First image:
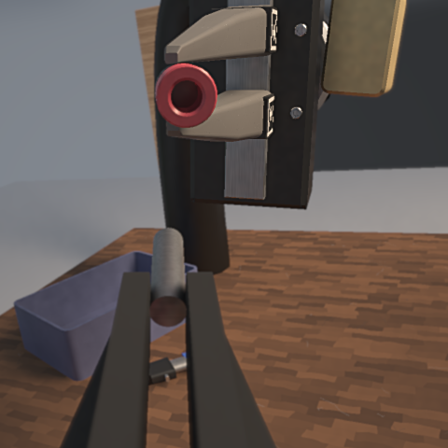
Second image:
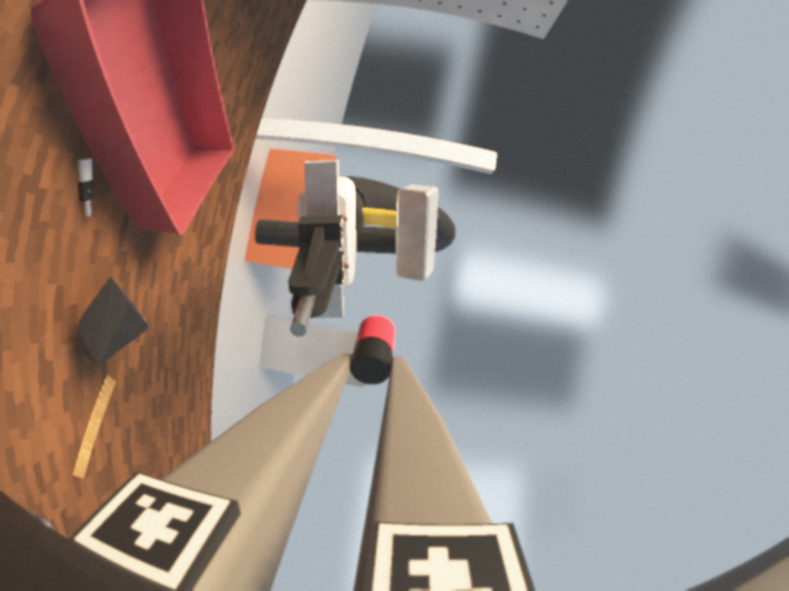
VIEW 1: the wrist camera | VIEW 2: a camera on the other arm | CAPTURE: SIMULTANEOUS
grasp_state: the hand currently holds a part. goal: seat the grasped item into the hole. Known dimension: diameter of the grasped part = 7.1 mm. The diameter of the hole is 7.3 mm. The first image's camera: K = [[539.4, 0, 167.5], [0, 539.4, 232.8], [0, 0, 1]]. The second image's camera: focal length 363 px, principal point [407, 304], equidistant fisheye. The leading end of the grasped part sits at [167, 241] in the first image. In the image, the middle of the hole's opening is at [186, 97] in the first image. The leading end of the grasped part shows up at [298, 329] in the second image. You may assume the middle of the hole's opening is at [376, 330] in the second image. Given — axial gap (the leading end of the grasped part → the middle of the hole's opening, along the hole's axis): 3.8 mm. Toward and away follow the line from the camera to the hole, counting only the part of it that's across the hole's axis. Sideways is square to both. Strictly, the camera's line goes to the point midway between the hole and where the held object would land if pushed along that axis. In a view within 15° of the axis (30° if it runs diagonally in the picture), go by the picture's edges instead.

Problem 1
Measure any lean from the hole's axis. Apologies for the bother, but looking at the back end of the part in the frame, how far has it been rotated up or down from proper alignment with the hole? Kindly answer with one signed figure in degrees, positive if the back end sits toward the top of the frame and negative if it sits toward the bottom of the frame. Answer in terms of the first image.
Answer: -7°
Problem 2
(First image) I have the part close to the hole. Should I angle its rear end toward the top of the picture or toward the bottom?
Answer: Top
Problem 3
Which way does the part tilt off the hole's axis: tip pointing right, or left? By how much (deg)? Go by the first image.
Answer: 2 degrees right
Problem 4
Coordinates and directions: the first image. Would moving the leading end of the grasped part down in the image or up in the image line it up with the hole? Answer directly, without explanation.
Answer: up
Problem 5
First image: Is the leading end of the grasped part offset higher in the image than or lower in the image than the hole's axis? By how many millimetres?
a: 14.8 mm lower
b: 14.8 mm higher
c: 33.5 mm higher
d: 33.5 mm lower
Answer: d
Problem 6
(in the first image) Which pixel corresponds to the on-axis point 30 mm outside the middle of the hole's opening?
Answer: [198, 111]
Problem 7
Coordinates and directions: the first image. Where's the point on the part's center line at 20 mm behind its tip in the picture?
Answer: [167, 284]
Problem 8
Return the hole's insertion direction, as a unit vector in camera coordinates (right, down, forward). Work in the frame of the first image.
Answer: [-0.04, -0.32, 0.95]
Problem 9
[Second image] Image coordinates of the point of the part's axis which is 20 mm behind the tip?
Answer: [305, 306]
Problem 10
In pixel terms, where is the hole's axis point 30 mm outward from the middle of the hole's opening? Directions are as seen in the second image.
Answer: [383, 292]
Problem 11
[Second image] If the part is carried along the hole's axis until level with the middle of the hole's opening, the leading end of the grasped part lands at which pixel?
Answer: [295, 335]
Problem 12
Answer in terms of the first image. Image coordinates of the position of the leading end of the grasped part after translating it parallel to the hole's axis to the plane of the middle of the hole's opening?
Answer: [167, 236]
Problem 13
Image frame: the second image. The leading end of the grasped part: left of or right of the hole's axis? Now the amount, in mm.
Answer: 30.0 mm left
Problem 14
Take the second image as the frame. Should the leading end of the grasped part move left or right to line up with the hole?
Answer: right
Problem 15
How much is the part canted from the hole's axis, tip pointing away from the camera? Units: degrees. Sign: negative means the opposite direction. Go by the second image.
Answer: -4
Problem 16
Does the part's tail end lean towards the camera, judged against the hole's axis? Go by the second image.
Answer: no
